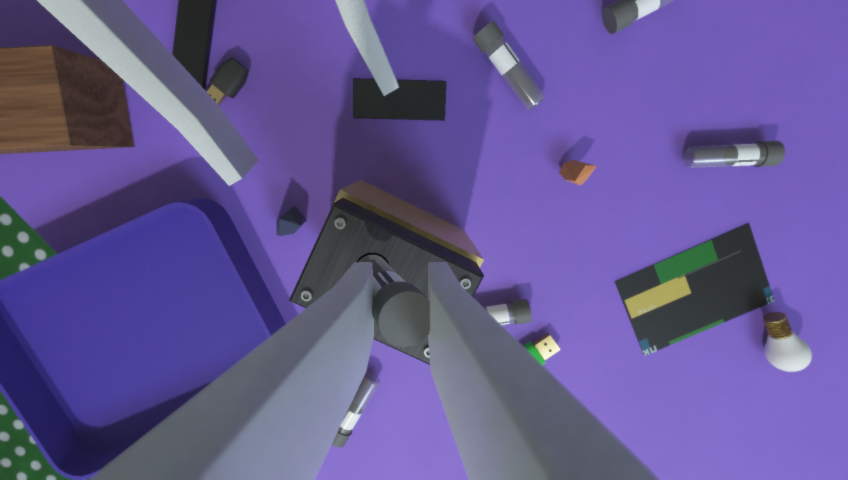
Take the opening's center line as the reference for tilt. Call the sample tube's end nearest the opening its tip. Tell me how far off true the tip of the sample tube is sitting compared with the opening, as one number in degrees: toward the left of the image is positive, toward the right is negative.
16°

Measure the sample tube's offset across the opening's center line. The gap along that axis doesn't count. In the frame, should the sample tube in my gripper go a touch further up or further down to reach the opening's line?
down

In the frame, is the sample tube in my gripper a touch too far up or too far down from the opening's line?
up

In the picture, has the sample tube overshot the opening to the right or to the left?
It has overshot to the right.

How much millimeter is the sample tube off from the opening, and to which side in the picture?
1 mm to the right
